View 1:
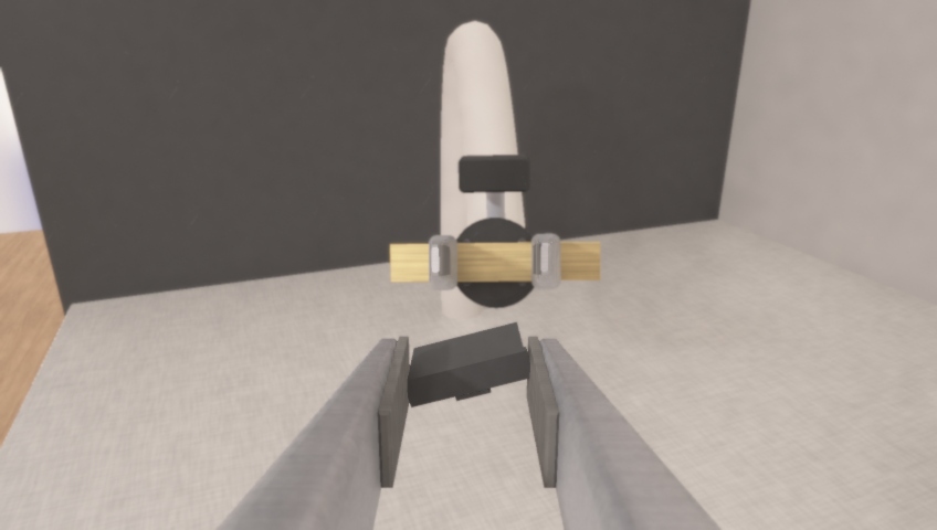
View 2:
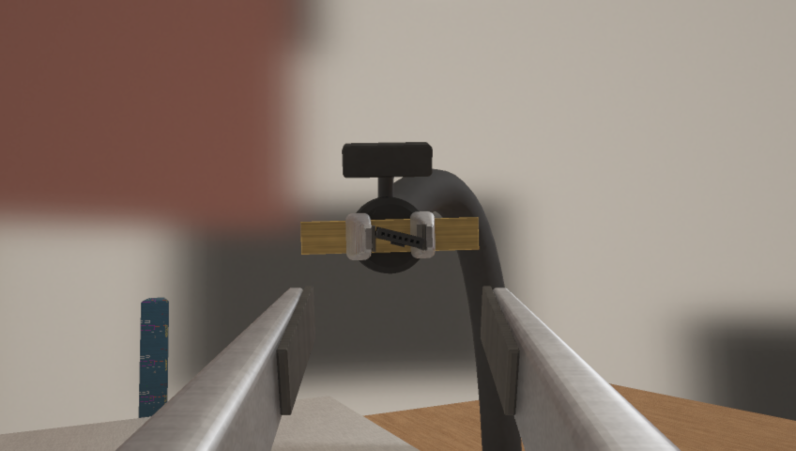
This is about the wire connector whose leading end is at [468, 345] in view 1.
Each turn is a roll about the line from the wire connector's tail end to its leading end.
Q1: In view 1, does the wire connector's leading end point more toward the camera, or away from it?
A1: Away

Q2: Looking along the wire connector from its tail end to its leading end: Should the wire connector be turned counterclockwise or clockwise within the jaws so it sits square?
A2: Clockwise

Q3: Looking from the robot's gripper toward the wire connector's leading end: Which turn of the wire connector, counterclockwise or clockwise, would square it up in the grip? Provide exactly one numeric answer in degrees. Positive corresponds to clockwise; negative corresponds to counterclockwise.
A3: 15

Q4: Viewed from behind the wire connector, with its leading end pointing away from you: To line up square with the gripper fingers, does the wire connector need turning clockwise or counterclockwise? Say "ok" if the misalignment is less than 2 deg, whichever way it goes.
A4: Clockwise

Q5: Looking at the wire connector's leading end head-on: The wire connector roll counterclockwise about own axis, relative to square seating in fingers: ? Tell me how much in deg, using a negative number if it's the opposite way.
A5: -15
